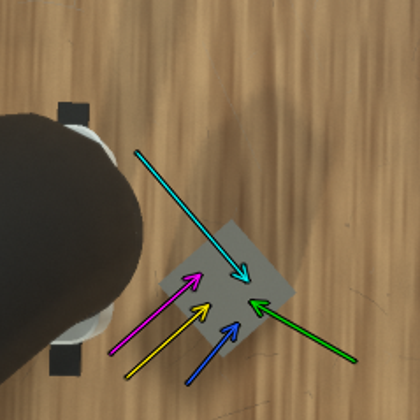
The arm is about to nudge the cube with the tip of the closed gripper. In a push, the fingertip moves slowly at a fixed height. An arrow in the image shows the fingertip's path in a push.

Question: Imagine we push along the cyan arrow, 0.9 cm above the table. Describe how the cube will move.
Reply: It slides, and turns clockwise by about 45° (seen from above).
